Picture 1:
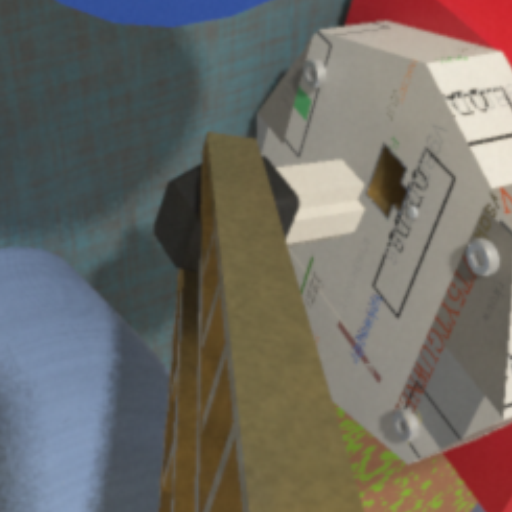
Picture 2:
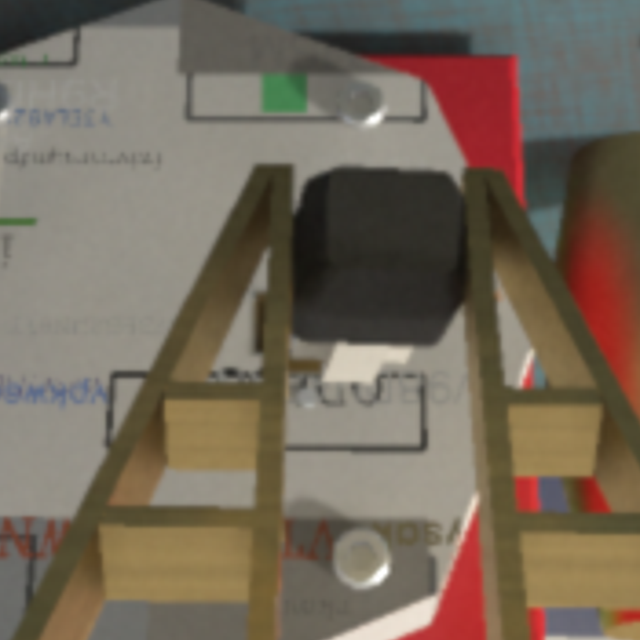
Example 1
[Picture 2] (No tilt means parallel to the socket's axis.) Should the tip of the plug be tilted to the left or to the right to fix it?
The tip should be tilted to the right.
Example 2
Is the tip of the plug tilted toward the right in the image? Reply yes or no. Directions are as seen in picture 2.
no
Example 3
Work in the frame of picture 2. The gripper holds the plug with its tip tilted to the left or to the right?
The tip is tilted to the left.
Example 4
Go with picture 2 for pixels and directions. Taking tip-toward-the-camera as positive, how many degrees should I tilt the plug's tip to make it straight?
2 degrees
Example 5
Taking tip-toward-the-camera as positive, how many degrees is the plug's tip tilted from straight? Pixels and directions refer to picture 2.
-2 degrees
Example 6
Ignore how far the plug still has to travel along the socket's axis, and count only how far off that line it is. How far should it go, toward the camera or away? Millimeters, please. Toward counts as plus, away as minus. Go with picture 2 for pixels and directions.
-6 mm
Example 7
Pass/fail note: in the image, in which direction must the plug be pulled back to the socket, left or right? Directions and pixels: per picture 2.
Left
